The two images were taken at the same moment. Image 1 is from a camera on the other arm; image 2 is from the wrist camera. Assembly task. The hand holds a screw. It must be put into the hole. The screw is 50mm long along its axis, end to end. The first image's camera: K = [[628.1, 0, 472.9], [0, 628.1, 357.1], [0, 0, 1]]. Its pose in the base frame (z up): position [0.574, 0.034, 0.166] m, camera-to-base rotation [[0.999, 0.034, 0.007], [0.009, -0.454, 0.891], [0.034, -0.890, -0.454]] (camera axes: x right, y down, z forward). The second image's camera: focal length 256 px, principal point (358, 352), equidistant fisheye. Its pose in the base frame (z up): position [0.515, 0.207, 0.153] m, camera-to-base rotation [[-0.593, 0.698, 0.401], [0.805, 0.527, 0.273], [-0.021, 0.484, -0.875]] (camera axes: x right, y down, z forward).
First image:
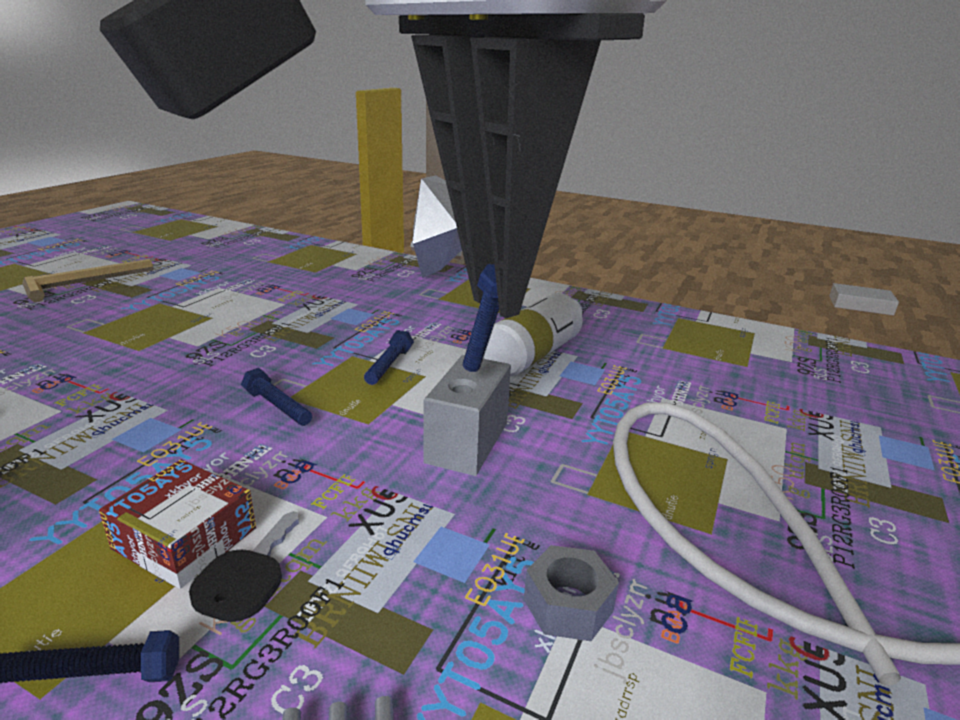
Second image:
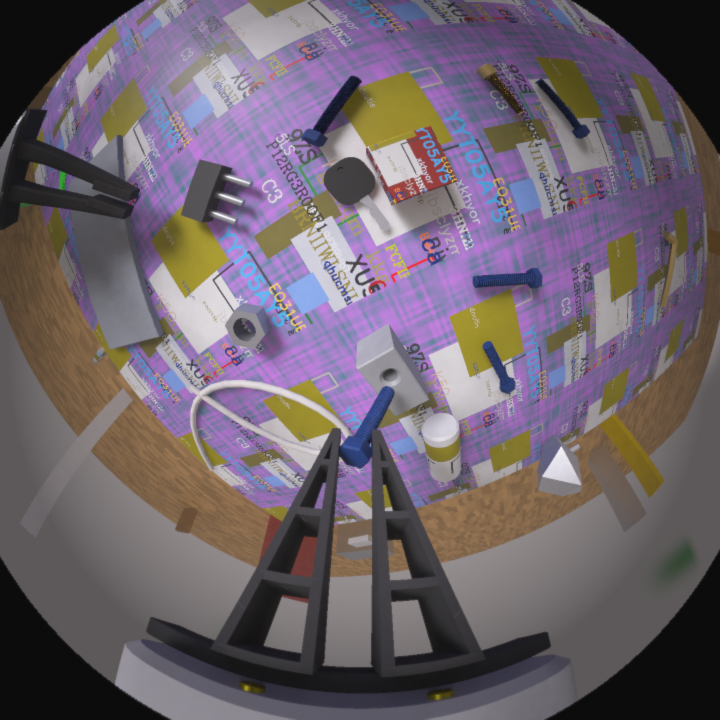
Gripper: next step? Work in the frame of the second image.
Swing the screw's tail end 20 degrees to the right and 6 degrees away from the viewer, pivoting on its tip. Move the screw 2 mm to the right and 2 mm toward the viewer. Then slide it straight in.
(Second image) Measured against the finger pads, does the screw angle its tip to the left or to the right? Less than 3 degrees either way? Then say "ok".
Right
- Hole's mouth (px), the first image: (462, 386)
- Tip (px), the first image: (471, 365)
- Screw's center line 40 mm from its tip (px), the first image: (493, 294)
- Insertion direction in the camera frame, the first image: [-0.03, 0.89, 0.45]
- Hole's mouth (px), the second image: (390, 377)
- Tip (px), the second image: (388, 391)
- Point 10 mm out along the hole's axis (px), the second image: (392, 387)
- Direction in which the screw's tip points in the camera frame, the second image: [0.38, -0.42, 0.83]
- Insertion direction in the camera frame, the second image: [0.02, -0.48, 0.87]
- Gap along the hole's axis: 10 mm
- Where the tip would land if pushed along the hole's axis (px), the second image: (386, 381)
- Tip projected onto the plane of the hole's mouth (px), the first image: (470, 386)
